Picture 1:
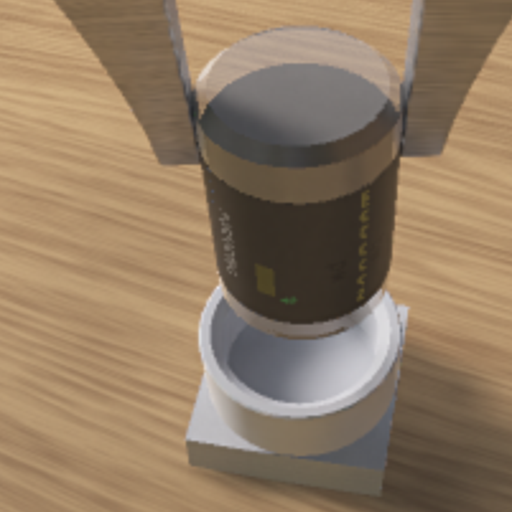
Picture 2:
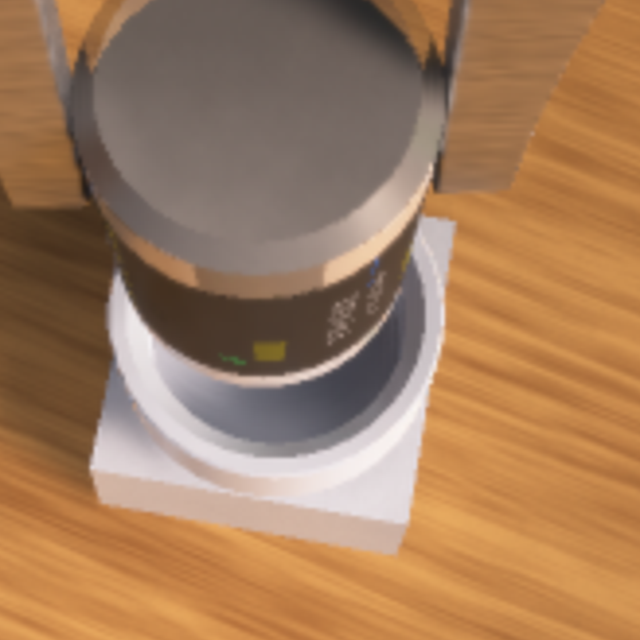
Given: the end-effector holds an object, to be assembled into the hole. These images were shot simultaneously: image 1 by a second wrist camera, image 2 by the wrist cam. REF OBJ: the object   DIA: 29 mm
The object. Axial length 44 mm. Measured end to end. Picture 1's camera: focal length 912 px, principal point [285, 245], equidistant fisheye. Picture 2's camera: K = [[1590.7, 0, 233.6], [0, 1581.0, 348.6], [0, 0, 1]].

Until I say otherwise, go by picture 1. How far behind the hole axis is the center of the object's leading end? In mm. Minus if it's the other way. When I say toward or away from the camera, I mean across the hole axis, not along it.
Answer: -1
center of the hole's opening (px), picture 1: [300, 329]
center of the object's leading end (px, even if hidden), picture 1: [304, 275]
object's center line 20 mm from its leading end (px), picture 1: [301, 197]
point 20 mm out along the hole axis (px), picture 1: [297, 264]
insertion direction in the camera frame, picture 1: [0.04, 0.63, 0.78]
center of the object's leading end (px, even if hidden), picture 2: [262, 253]
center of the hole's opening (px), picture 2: [275, 311]
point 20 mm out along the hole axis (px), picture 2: [275, 260]
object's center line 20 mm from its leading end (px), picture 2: [260, 188]
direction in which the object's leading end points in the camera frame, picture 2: [0.03, 0.23, 0.97]
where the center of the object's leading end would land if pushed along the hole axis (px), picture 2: [264, 300]
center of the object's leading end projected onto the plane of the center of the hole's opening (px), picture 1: [306, 334]
